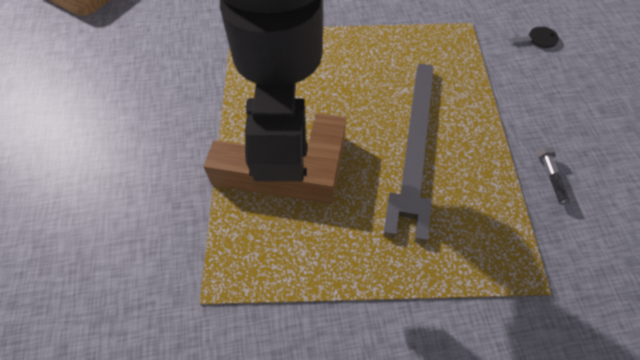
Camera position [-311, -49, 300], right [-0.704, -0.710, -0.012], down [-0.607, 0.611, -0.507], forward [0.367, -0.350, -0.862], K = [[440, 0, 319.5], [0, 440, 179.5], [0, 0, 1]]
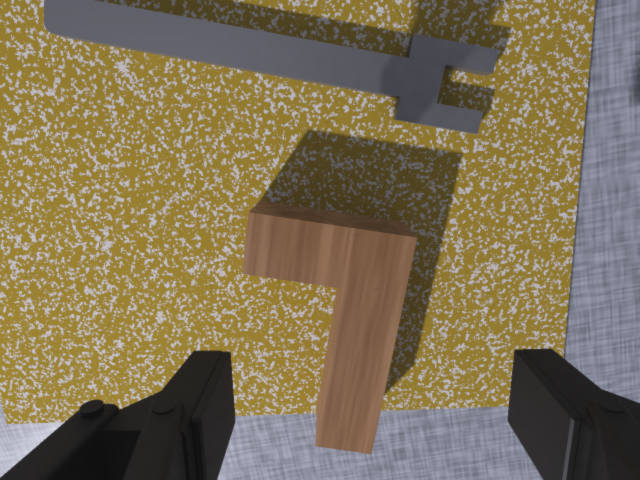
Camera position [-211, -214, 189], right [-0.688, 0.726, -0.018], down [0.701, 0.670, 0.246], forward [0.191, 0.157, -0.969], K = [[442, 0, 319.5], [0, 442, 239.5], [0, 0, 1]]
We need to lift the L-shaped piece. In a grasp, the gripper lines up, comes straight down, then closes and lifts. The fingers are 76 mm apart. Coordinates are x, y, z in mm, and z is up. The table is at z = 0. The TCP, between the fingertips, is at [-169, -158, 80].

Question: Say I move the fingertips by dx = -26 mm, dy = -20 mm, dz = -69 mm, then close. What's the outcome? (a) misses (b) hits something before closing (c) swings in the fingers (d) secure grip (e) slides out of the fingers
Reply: b
